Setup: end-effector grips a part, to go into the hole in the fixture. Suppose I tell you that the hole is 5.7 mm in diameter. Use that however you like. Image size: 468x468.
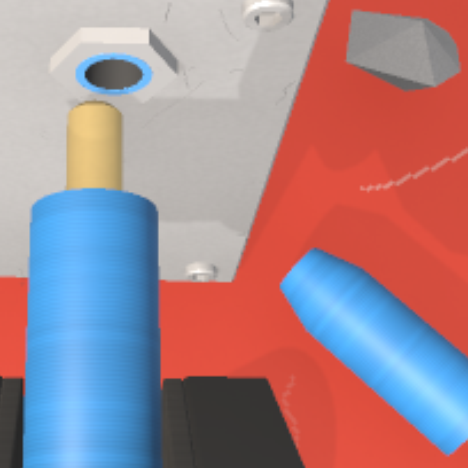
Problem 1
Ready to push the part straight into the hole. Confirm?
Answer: No. Swing the part's back end 4° toward the viewer, pivoting on its tip. Move the part 2 mm to the right and 3 mm toward the viewer. Then guide it straight in.
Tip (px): (95, 109)
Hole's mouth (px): (113, 74)
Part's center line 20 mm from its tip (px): (93, 303)
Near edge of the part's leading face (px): (95, 100)
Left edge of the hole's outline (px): (84, 74)
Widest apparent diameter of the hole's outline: 58 px
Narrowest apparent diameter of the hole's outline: 31 px
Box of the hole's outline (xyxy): [84, 58, 142, 89]
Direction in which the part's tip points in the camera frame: [0.01, -0.92, 0.40]
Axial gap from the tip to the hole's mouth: 2 mm
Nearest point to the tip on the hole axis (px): (113, 92)
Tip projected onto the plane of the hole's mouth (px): (95, 91)
